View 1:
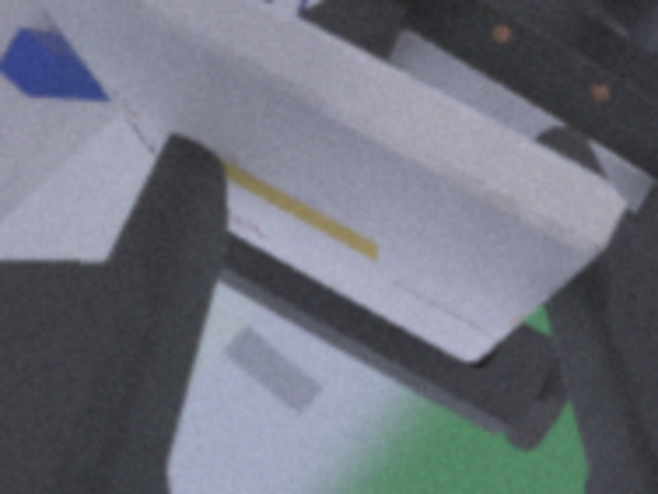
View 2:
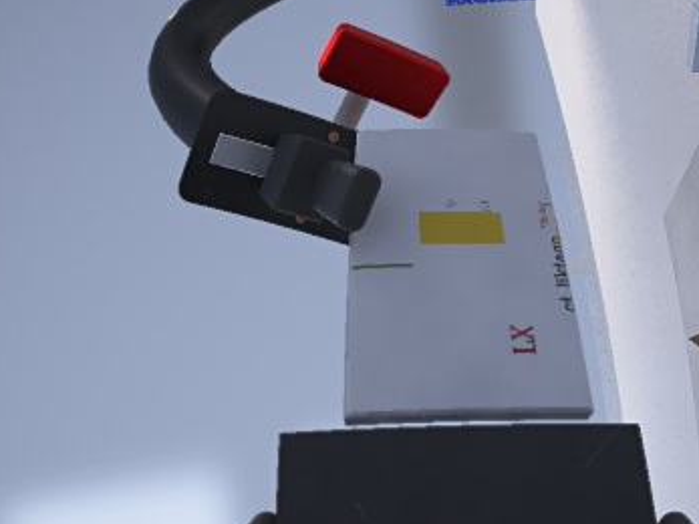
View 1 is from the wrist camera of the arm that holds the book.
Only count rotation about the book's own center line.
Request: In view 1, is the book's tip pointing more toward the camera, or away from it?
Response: Away

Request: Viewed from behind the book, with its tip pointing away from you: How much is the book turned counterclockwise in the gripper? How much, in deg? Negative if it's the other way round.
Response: -29

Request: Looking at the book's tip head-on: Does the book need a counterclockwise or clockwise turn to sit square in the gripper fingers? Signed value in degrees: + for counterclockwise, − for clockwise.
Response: -29

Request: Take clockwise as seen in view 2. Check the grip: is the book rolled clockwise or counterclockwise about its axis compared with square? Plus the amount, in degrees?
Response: Counterclockwise, 29°
